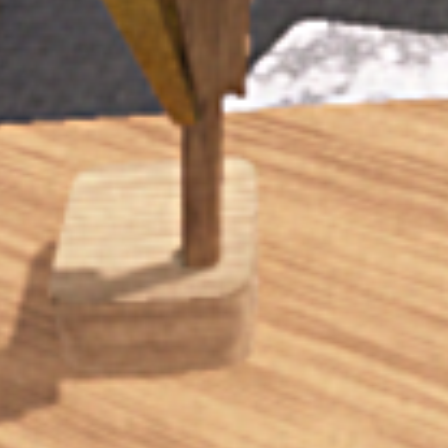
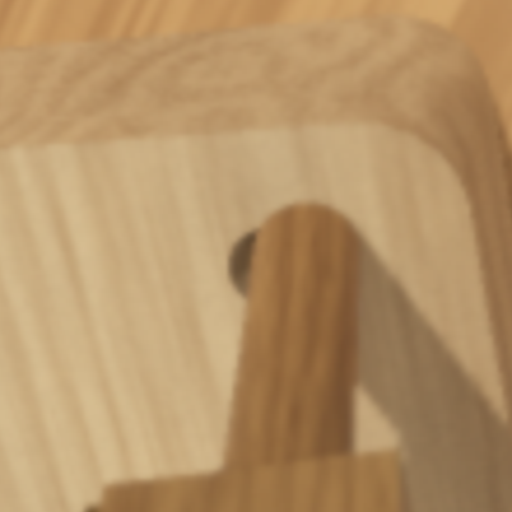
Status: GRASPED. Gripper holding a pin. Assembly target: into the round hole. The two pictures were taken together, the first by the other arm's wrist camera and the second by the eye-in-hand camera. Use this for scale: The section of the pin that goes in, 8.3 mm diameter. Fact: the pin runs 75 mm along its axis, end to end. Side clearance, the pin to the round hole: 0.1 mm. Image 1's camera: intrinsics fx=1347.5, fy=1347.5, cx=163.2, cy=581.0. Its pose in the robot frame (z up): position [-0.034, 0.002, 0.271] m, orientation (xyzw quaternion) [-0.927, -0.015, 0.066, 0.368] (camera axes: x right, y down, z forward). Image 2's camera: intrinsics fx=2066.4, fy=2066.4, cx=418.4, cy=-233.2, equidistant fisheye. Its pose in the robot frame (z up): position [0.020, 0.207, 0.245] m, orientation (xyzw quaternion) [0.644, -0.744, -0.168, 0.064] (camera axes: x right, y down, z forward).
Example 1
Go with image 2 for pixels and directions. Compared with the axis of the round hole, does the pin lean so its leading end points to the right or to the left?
Left

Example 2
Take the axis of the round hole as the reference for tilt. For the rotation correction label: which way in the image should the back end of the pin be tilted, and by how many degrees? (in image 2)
Left, 5°

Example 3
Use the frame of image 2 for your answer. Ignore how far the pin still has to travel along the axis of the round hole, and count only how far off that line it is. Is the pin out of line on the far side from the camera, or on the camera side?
On the camera side, 3.7 mm.

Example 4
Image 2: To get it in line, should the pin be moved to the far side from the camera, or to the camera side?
To the far side from the camera, 3.7 mm.

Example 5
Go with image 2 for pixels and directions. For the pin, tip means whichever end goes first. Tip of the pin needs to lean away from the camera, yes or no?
No

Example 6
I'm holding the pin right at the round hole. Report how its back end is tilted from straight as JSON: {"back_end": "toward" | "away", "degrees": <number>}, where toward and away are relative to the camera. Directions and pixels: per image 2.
{"back_end": "toward", "degrees": 9}

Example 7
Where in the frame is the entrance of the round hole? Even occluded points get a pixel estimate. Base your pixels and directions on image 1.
(190, 255)

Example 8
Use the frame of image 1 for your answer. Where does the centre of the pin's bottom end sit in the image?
(201, 256)

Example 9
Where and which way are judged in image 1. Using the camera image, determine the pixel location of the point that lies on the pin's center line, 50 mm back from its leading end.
(202, 43)

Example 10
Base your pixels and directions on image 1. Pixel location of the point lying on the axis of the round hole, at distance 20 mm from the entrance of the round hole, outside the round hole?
(181, 170)

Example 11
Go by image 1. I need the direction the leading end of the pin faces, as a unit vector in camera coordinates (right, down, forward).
[0.02, 0.57, 0.82]

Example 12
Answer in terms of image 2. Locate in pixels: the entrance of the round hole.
(281, 271)

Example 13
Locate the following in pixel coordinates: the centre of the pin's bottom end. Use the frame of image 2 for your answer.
(307, 250)

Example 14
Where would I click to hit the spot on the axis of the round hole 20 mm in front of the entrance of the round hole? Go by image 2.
(230, 425)

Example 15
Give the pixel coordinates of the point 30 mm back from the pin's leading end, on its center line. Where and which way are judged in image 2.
(289, 453)

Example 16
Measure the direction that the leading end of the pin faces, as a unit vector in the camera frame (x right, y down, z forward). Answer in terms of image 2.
[-0.01, -0.22, 0.98]

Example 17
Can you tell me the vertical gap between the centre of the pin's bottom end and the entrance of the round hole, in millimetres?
1.4 mm

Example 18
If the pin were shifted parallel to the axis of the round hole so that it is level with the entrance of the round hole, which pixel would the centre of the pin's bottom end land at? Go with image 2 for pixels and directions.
(310, 241)

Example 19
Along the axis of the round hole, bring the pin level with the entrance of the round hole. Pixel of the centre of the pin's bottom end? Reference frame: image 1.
(202, 262)
